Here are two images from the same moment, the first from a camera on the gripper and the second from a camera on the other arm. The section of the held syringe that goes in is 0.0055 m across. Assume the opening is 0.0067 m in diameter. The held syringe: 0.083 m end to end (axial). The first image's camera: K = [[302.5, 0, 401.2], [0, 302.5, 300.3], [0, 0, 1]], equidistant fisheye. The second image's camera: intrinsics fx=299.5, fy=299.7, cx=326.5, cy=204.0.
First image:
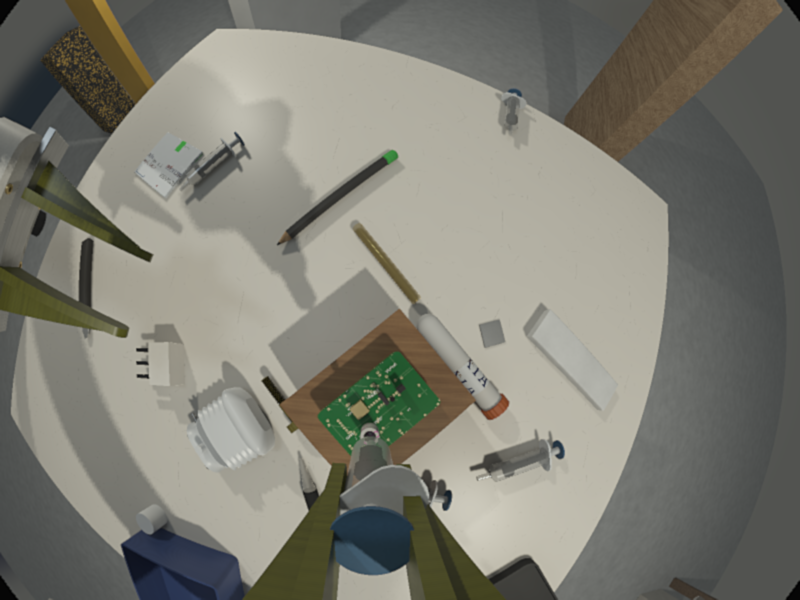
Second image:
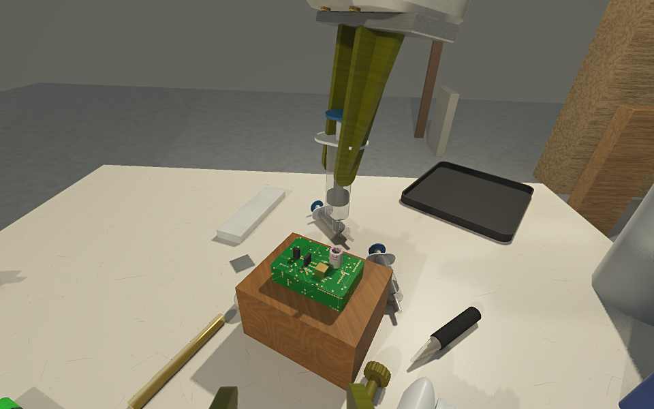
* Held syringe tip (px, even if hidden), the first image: (371, 444)
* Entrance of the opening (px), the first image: (369, 436)
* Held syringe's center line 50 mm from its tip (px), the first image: (371, 486)
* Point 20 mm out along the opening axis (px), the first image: (369, 447)
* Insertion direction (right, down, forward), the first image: [-0.10, 0.18, 0.98]
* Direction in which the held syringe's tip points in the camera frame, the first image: [-0.10, 0.18, 0.98]
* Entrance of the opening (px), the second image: (336, 250)
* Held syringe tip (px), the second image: (335, 231)
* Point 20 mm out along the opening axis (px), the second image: (337, 229)
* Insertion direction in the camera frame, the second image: [-0.03, 0.84, 0.54]
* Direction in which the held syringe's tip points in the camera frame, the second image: [-0.03, 0.84, 0.54]
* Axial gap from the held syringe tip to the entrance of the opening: 17 mm
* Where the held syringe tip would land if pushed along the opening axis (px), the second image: (334, 250)
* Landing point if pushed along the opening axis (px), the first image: (371, 435)

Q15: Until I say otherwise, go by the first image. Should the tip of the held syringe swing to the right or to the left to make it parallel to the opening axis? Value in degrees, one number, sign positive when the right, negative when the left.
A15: 0

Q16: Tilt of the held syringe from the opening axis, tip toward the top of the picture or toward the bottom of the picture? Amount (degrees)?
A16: 0°

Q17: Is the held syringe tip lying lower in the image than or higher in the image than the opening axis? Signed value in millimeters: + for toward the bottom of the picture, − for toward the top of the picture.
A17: -1

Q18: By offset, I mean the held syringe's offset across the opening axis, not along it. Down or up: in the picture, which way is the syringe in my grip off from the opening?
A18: up
